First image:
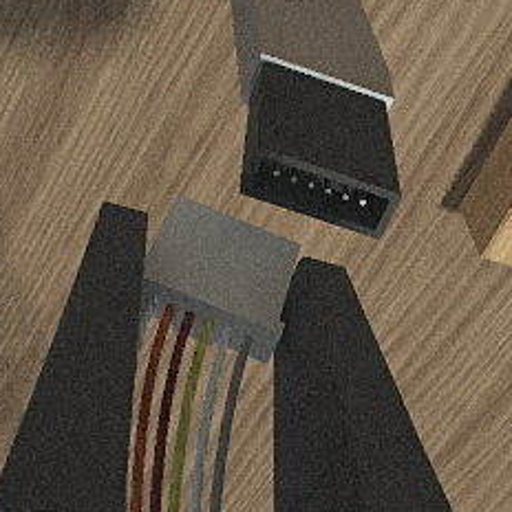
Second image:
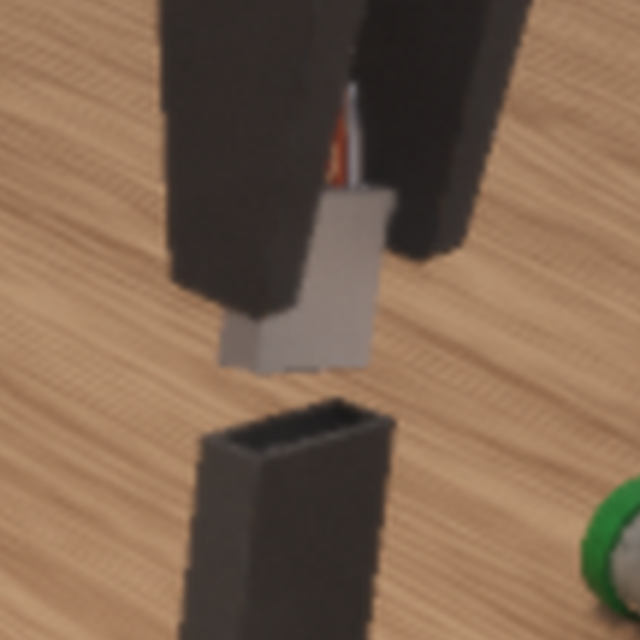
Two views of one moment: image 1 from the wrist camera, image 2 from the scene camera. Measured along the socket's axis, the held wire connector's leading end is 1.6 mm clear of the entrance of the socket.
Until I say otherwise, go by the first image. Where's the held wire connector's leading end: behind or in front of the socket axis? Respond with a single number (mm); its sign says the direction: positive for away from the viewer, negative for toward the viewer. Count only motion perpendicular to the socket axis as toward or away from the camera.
+6

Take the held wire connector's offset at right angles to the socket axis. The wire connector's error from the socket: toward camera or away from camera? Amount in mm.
Away from camera, 6 mm.

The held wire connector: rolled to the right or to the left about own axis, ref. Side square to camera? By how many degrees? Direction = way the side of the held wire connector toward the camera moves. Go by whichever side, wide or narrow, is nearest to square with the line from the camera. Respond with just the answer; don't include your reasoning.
0°

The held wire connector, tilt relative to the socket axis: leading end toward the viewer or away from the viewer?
toward

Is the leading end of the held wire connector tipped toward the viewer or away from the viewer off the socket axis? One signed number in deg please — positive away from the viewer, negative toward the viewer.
-3

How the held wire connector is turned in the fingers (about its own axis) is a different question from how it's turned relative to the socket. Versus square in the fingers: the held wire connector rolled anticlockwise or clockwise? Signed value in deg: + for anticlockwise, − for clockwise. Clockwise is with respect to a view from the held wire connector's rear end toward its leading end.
+1

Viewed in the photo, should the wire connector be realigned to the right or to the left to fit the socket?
Right

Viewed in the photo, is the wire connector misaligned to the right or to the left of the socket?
Left

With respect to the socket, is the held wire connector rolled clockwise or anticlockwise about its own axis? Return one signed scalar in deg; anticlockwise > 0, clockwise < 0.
+1

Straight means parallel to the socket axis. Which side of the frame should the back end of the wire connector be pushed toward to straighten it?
Right

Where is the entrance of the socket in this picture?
(320, 194)

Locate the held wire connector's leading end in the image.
(234, 231)

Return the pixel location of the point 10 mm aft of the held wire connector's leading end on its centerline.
(216, 277)

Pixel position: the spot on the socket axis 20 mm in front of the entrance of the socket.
(322, 283)

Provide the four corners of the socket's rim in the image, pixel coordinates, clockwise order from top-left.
(263, 156), (390, 199), (375, 230), (249, 188)

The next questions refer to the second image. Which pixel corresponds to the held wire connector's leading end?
(293, 368)

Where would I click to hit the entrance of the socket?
(299, 427)

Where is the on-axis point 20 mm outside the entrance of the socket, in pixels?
(322, 230)

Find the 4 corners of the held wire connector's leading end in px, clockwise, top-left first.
(216, 367), (329, 360), (368, 369), (255, 376)

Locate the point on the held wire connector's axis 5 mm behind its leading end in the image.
(299, 318)

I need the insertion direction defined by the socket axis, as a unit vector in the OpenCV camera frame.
[-0.12, 0.96, 0.25]

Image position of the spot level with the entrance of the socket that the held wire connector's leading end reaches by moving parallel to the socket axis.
(291, 383)

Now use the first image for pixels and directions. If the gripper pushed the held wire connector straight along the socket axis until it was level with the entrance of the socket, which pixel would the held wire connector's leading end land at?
(235, 224)
